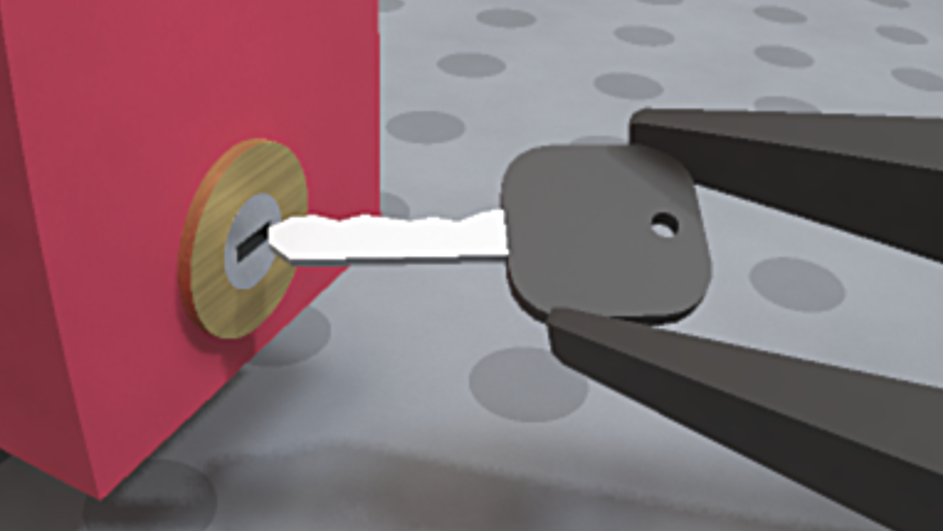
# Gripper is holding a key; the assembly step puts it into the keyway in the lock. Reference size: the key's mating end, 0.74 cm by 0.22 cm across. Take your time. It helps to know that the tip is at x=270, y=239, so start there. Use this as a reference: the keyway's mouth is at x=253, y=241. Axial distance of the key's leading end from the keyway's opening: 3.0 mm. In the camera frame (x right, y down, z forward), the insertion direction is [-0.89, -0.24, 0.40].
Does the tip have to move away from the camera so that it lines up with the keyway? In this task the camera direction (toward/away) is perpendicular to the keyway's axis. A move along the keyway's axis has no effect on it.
Yes

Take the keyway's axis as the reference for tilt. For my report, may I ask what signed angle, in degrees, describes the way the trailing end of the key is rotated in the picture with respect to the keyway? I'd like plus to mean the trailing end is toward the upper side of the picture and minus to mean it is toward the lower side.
+18°

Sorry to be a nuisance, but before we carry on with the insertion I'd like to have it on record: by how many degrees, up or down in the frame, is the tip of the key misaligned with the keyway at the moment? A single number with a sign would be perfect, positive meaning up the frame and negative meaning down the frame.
-18°

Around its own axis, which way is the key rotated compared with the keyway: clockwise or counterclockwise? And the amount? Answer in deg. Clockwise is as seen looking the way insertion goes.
Counterclockwise, 27 deg

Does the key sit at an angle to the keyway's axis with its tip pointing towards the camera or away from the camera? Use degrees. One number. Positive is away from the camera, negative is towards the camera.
-24
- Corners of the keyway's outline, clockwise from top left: x=235, y=246, x=269, y=220, x=270, y=237, x=237, y=264
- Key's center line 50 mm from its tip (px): x=639, y=231
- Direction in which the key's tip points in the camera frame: [-1.00, 0.02, -0.02]
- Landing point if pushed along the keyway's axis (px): x=251, y=234
